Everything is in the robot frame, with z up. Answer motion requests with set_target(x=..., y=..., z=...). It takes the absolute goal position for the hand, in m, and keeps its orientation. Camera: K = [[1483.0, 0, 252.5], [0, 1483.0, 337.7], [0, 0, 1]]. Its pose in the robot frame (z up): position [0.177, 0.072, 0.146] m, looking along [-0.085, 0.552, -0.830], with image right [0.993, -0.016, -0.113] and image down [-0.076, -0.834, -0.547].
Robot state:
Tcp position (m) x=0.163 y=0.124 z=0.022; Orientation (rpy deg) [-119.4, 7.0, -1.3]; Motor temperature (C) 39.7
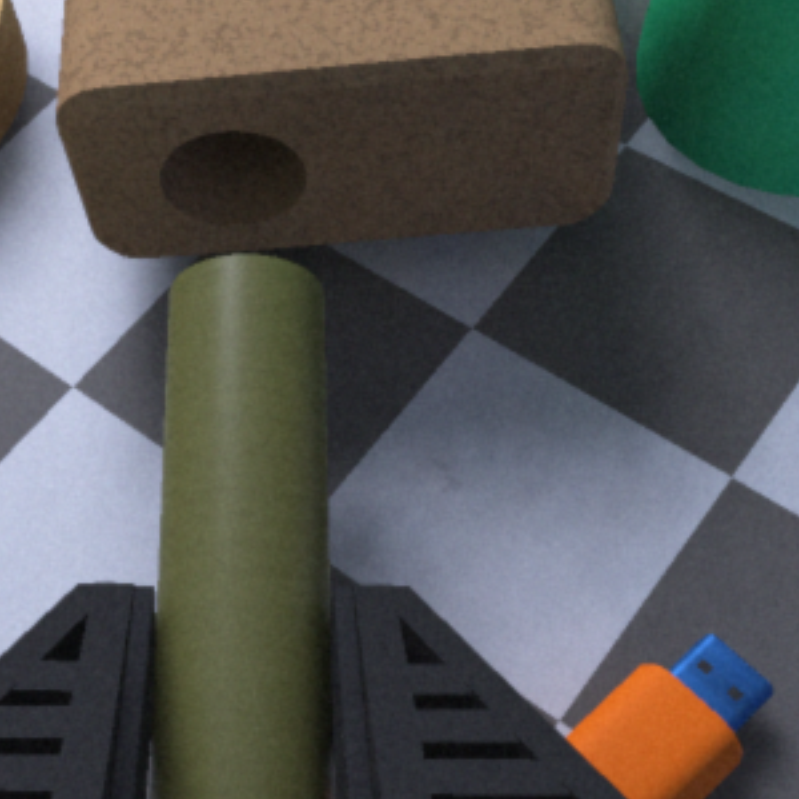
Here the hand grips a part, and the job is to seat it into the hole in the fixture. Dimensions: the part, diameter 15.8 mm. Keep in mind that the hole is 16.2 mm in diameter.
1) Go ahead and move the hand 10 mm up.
set_target(x=0.163, y=0.124, z=0.032)

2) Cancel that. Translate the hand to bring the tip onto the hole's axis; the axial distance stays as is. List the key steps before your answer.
Now at x=0.163 y=0.124 z=0.022
Move by x=-0.002 y=0.000 z=-0.003
x: 0.163 - 0.002 = 0.161
y: 0.124 + 0.000 = 0.124
z: 0.022 - 0.003 = 0.019
Final answer: set_target(x=0.161, y=0.124, z=0.019)
